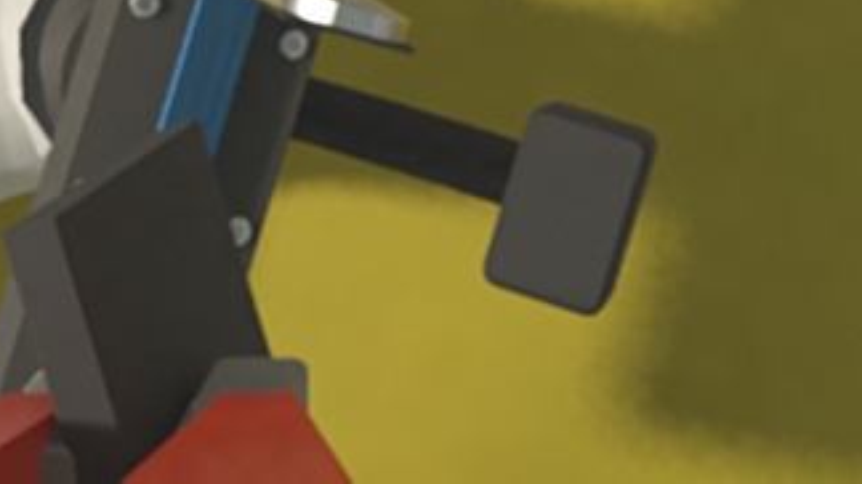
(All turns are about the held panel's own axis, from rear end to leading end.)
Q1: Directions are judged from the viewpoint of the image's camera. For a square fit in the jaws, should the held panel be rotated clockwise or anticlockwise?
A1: clockwise
